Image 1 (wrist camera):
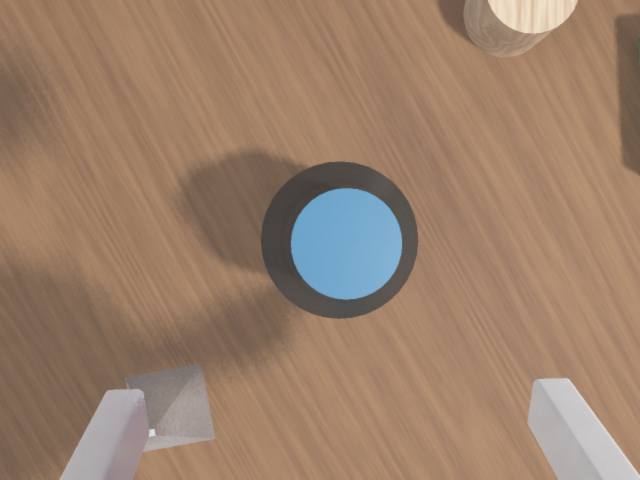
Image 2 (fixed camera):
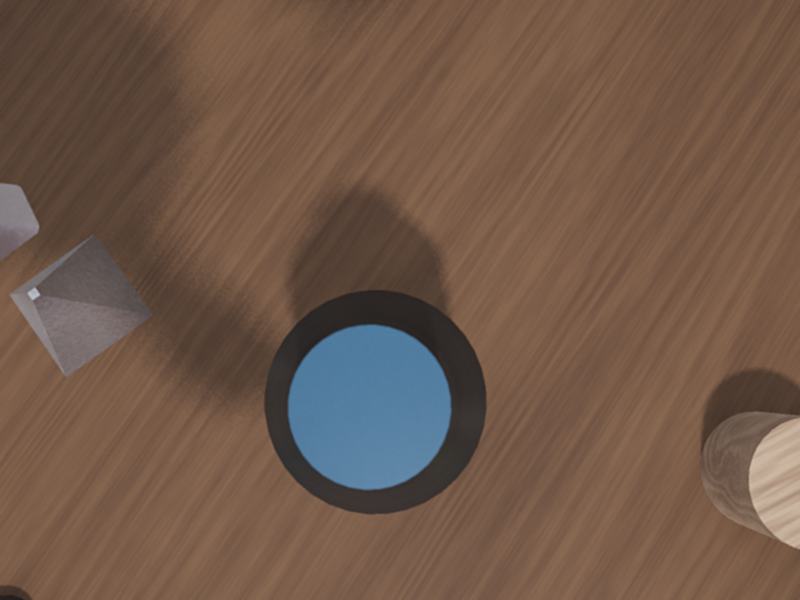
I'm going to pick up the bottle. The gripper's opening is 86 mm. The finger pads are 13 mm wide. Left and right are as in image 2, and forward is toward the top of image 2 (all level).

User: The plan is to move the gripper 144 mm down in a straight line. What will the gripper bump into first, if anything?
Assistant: The table
